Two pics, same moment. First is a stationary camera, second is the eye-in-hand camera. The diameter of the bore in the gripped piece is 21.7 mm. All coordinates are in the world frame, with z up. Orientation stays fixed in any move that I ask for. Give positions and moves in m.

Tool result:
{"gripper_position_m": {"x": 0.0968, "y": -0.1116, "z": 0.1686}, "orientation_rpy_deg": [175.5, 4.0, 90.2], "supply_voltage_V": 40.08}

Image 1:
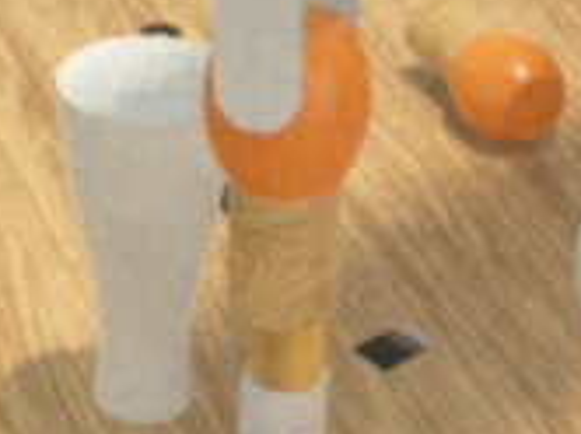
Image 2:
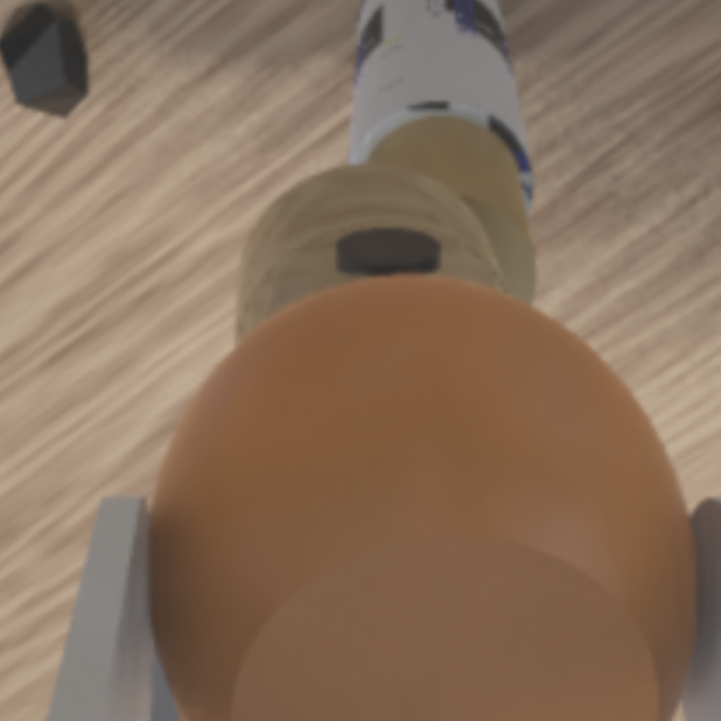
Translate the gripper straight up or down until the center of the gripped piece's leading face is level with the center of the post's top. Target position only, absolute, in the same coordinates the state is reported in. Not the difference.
{"x": 0.0968, "y": -0.1116, "z": 0.1669}
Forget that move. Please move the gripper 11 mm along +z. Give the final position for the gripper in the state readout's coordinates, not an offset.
{"x": 0.0968, "y": -0.1116, "z": 0.1796}
